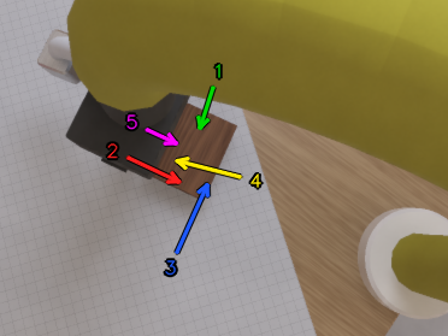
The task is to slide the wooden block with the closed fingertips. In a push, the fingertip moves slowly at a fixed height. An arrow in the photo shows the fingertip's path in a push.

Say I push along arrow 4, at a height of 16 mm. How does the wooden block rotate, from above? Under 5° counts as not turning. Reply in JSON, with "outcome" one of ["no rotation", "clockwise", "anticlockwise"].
{"outcome": "clockwise"}

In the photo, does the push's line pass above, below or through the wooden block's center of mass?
Below it

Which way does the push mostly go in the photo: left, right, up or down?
left
